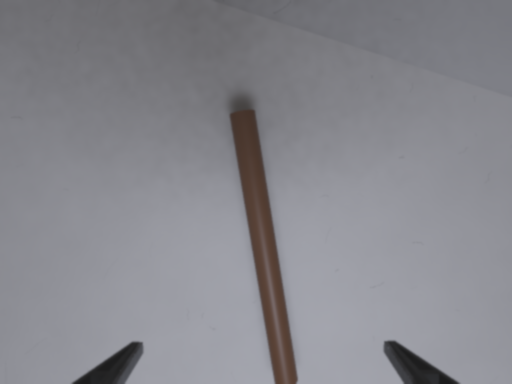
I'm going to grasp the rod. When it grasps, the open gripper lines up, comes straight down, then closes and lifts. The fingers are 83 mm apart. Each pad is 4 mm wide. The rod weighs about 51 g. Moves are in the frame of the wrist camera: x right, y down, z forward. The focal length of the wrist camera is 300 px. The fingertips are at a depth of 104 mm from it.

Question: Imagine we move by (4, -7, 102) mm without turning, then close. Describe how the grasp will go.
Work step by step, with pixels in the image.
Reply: Open fingertips: (205, 261) and (326, 260)
Their height above the table: 28 mm
Way in: clear.
Between the pads: nothing. They close 9 mm short of it.
Answer: The fingers miss it, and close on air.

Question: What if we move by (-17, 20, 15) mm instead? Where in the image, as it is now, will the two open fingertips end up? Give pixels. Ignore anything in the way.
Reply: (115, 377) and (324, 377)

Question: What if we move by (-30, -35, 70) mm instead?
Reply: (137, 224) and (279, 223)

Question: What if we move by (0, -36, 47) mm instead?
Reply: (179, 228) and (344, 226)
